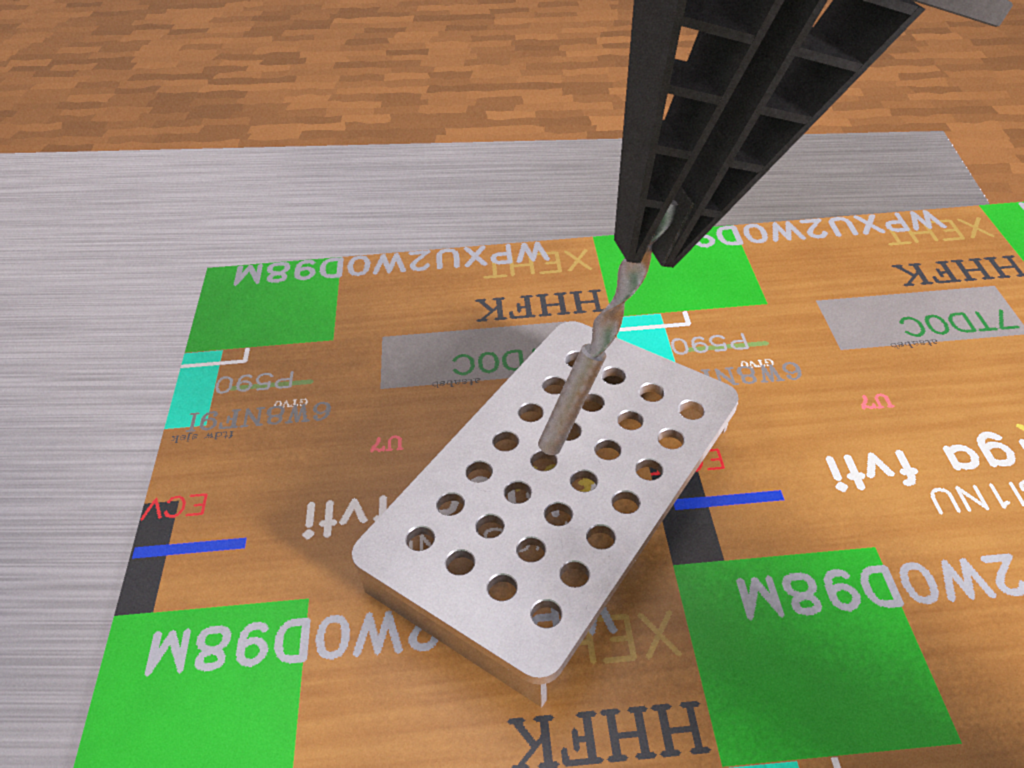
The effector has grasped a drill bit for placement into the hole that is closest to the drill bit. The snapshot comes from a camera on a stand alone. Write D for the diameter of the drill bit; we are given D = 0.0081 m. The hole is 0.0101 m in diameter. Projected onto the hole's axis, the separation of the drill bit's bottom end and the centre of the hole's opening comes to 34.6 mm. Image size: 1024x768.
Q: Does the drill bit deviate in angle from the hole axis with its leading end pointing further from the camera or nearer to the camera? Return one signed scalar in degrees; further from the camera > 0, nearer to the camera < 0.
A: -8
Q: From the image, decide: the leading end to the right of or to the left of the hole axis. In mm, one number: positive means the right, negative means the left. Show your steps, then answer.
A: Leading end at [548, 448], hole at [558, 513]
Gap along the axis ≈ 34.6 mm
Pushed straight in, it lands at [549, 508]
Its miss has a component of 9.3 px to the left
Scale that way ≈ 2.75 px/mm
Offset = 9.3 / 2.75 = 3.4 mm
Answer: -3.4
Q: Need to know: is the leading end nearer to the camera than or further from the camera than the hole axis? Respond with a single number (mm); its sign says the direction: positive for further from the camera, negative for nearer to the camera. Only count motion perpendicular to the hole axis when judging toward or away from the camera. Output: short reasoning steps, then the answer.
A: Leading end at [548, 448], hole at [558, 513]
Gap along the axis ≈ 34.6 mm
Pushed straight in, it lands at [549, 508]
Its miss has a component of 5.6 px further from the camera
Scale that way ≈ 2.28 px/mm
Offset = 5.6 / 2.28 = 2.5 mm
Answer: +2.5
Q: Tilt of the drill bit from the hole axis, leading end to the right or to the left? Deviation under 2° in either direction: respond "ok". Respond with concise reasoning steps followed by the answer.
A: Leading end at [548, 448]
50 mm back along its center line: [603, 332]
If it were straight, that would be at [547, 339]
The difference has a component of 56.7 px to the right
At about 3.38 px/mm, that's 56.7 / 3.38 = 16.8 mm
Its top leans asin(16.8 / 50) = 20° that way, so its leading end points to the left
Answer: left
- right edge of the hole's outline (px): [572, 513]
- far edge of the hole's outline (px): [558, 502]
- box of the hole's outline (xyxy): [544, 502, 572, 525]
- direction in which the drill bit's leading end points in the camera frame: [-0.30, 0.74, 0.60]
